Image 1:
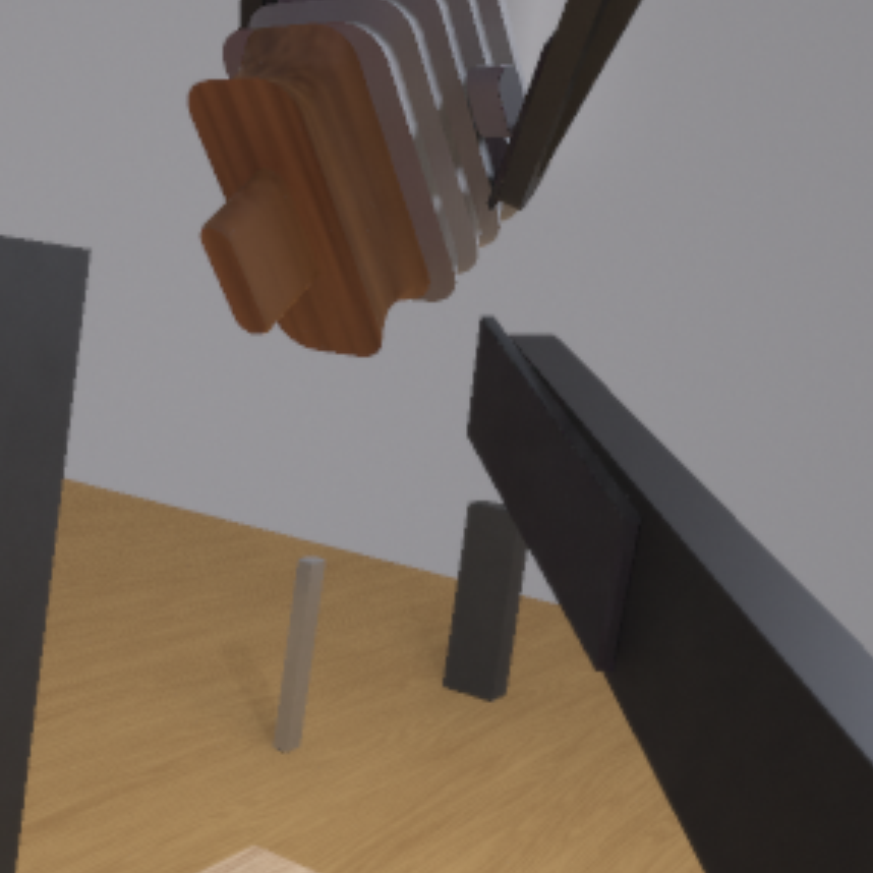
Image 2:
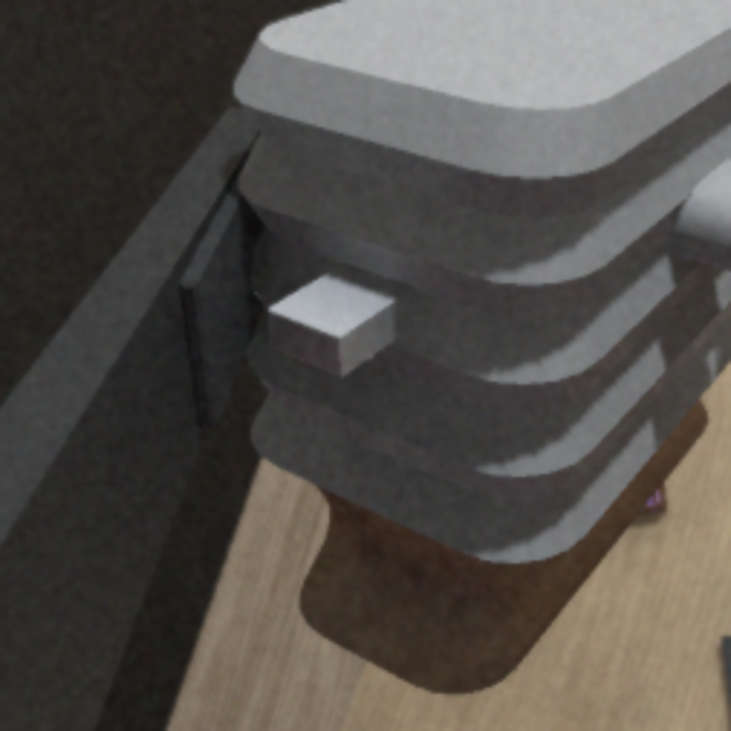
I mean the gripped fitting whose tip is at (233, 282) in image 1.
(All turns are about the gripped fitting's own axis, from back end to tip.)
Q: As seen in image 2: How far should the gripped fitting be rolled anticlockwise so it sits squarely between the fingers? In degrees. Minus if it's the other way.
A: 31
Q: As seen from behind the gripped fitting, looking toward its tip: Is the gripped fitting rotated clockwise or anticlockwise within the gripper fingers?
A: clockwise
